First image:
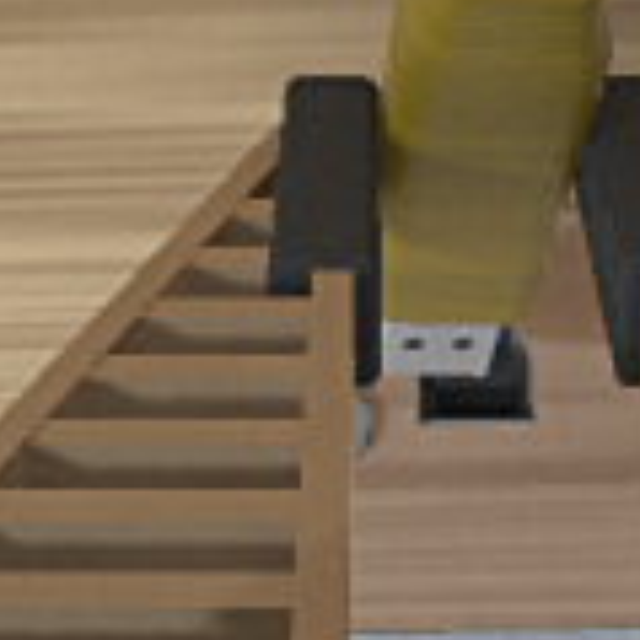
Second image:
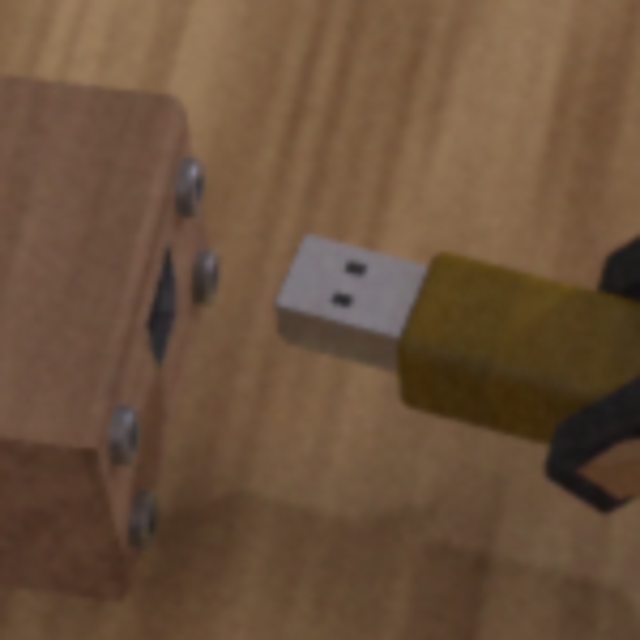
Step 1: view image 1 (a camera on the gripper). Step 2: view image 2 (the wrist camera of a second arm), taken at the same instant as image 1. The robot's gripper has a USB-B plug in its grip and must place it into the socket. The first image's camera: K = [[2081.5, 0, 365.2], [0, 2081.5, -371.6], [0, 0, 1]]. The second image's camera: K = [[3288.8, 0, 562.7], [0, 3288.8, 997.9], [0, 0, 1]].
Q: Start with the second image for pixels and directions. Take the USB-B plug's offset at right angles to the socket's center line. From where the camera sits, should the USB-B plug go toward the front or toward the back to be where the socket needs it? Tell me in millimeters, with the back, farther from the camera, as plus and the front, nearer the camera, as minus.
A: -0.8 mm
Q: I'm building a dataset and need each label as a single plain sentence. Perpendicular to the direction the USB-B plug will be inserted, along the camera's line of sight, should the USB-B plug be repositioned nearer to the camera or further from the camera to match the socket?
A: It should be repositioned nearer to the camera.
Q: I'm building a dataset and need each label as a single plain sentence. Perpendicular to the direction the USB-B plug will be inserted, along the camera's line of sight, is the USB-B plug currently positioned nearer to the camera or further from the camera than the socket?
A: It is positioned further from the camera.
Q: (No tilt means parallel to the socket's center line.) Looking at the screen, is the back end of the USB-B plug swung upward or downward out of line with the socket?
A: downward
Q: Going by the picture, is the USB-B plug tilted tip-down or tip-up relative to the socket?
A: tip-up
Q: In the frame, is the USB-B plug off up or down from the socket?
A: up
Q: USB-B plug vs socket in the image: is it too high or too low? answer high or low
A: high
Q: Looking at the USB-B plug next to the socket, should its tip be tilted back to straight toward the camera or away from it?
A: Its tip should be tilted back toward the camera.
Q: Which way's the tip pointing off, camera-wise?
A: Away from the camera.
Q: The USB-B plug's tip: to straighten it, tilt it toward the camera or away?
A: Toward, by 5°.
